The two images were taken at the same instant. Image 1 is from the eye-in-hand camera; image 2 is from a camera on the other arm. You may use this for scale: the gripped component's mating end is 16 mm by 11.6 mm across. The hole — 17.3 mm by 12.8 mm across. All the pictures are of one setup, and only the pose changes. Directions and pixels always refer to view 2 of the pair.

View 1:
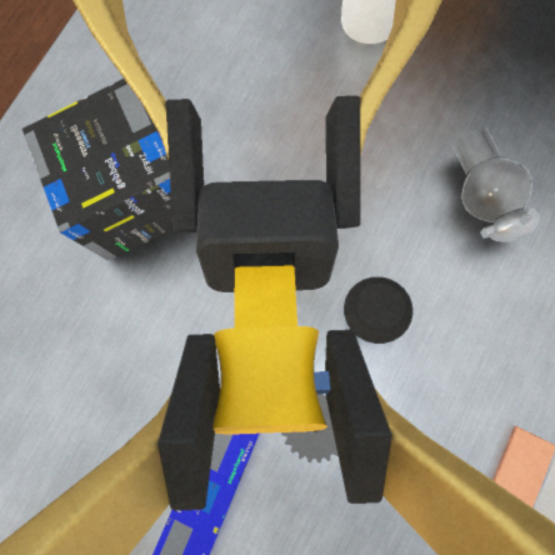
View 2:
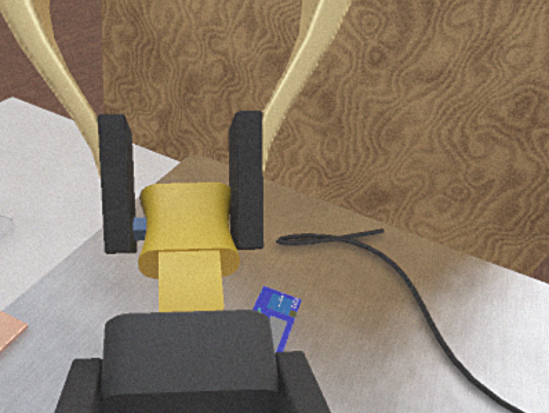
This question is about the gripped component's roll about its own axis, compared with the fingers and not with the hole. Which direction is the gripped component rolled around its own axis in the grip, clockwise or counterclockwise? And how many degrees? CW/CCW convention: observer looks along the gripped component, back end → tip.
0.0°
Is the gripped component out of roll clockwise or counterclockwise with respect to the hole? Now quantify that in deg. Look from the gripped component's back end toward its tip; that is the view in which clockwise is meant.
0.0°
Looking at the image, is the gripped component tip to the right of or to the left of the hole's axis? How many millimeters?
0.0 mm
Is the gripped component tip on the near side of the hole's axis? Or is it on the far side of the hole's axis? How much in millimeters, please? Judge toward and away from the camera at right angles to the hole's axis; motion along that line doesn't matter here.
0.0 mm
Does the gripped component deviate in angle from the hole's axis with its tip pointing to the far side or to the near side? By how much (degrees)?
0.0°
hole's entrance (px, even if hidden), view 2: (192, 335)

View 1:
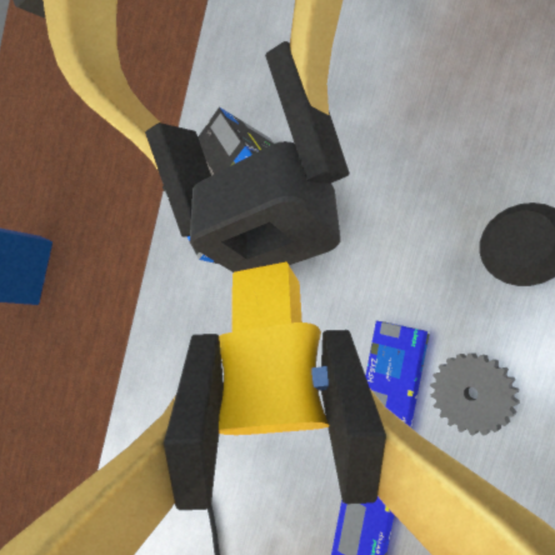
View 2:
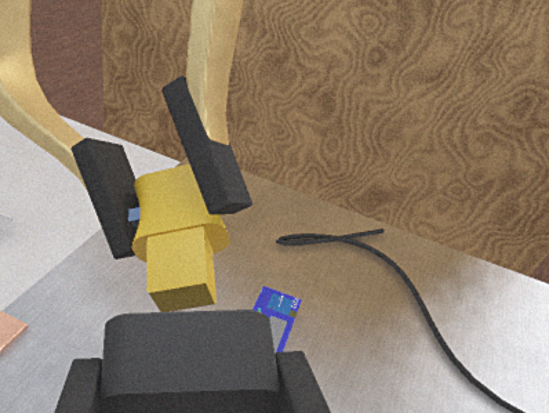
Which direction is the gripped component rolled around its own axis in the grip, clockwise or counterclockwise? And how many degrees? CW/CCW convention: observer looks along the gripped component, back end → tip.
counterclockwise, 18.9°
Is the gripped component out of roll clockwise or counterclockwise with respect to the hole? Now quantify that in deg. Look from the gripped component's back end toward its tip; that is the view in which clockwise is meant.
clockwise, 14.6°
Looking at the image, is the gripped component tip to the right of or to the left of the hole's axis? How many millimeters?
left, 2.1 mm
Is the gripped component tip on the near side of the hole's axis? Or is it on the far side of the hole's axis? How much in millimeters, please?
far side, 1.2 mm
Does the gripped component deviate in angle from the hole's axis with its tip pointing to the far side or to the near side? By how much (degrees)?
0.0°
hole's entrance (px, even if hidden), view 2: (192, 335)

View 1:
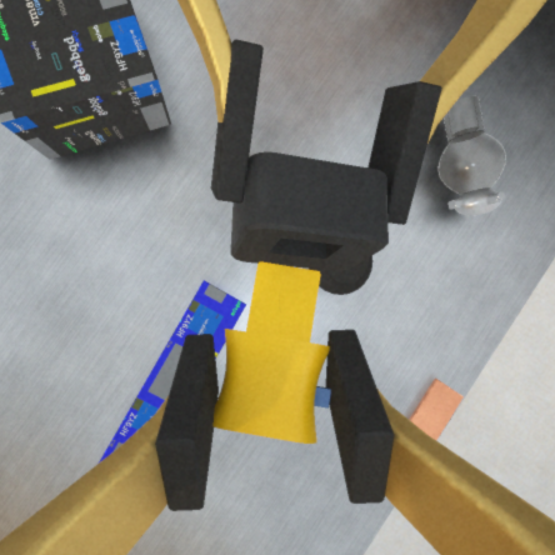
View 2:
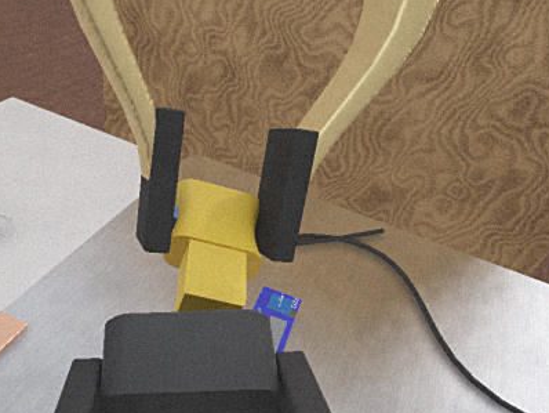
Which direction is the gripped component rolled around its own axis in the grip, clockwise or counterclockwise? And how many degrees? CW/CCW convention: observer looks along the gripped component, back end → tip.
counterclockwise, 1.0°
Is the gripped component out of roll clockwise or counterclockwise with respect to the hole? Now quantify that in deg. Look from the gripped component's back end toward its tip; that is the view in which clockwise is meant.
counterclockwise, 14.3°
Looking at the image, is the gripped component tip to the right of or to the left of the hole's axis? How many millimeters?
right, 4.5 mm
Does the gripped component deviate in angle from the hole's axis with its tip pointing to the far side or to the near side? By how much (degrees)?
near side, 6.6°
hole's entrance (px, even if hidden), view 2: (192, 335)
